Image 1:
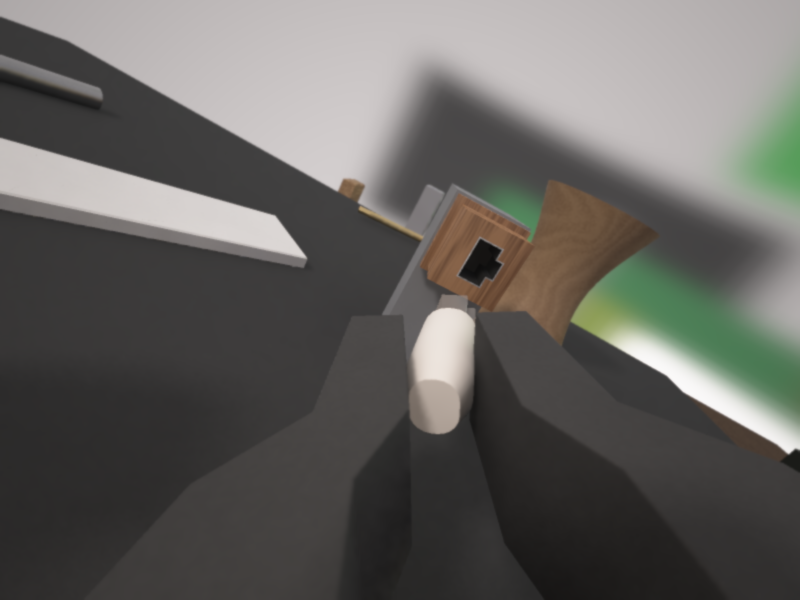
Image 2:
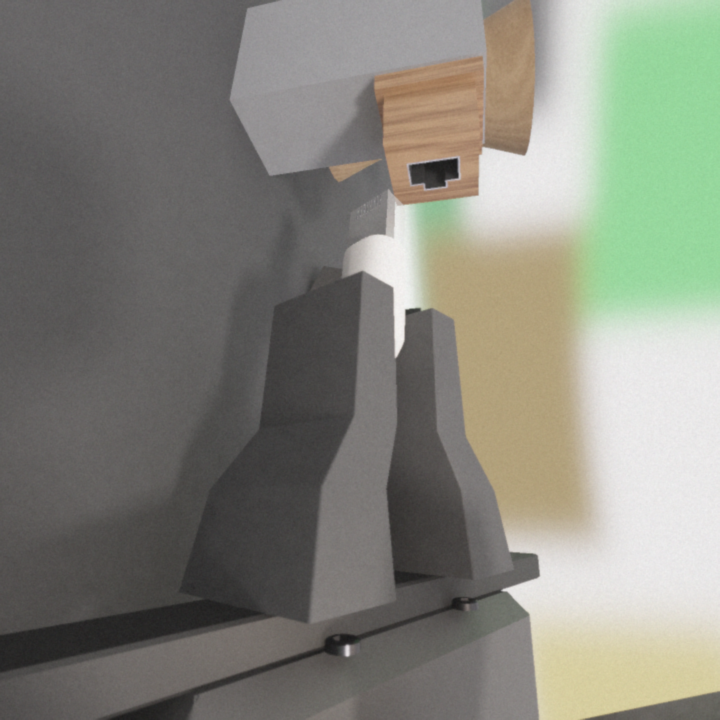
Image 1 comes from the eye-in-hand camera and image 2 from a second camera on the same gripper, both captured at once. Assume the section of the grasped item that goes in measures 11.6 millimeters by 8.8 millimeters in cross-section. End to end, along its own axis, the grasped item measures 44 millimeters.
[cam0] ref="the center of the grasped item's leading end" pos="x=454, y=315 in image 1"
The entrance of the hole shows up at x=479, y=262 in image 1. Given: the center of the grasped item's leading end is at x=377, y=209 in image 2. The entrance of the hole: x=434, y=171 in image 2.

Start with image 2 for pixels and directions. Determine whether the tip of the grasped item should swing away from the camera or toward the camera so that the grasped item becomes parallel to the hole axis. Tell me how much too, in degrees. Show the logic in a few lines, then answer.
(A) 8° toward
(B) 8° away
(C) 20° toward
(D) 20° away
Tip at x=377, y=209
20 mm back along its center line: x=373, y=272
If it were straight, that would be at x=376, y=279
The difference has a component of 6.6 px toward the camera
At about 2.48 px/mm, that's 6.6 / 2.48 = 2.7 mm
Its rear end leans asin(2.7 / 20) = 8° that way, so its tip points away from the camera
=> A

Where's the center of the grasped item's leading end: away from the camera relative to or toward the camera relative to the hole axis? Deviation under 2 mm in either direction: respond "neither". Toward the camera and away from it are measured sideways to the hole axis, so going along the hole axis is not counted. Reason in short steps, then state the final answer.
Image 2: tip at x=377, y=209, hole at x=434, y=171
Image 1: tip at x=454, y=315, hole at x=479, y=262
Let g be the gap along the axis, d the offset away from image 2's camera, and s the offset to the right in image 2
s ≈ -13.9 mm
In image 2 it looks 7.1 mm out along the axis: 0.71 g + 0.7 d + 0.05 s = 7.1
In image 1 it looks 9.9 mm out along the axis: 0.27 g + 0.85 d - 0.46 s = 9.9
Solving: g = 10.1 mm, d = 0.9 mm
=> neither

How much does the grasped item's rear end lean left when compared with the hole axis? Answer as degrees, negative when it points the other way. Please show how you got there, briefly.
Tip at x=377, y=209
20 mm back along its center line: x=373, y=272
If it were straight, that would be at x=376, y=279
The difference has a component of 2.0 px left
At about 4.45 px/mm, that's 2.0 / 4.45 = 0.4 mm
Its rear end leans asin(0.4 / 20) = 1° that way, so its tip points right
=> 1

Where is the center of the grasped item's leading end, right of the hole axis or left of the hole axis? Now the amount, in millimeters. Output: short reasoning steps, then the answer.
Tip at x=377, y=209, hole at x=434, y=171
Gap along the axis ≈ 10.0 mm
Pushed straight in, it lands at x=378, y=177
Its miss has a component of 55.9 px left
Scale that way ≈ 4.03 px/mm
Offset = 55.9 / 4.03 = 13.9 mm
=> Left, 13.9 mm

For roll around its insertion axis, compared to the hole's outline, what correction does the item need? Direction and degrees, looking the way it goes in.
Clockwise 28°
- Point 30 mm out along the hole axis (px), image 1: x=496, y=299
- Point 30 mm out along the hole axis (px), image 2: x=438, y=275
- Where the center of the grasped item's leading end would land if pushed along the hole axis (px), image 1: x=452, y=302

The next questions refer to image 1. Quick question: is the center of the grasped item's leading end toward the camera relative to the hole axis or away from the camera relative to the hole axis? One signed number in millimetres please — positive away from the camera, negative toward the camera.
9.4

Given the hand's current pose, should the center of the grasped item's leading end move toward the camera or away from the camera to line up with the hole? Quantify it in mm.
Toward, 9.4 mm
